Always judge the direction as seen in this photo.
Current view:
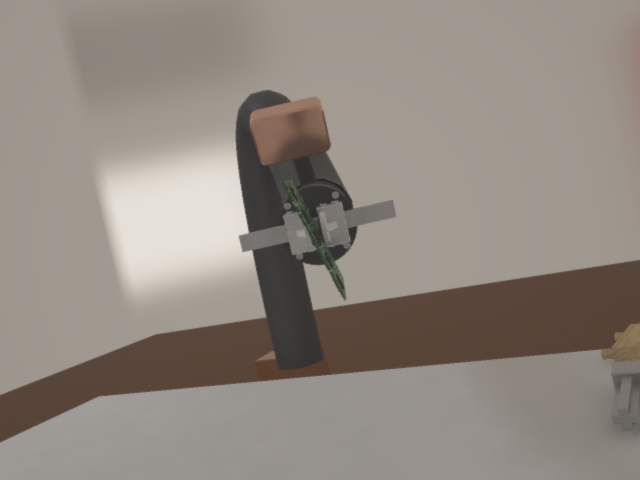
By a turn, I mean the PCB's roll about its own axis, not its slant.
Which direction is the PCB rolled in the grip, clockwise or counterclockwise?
counterclockwise
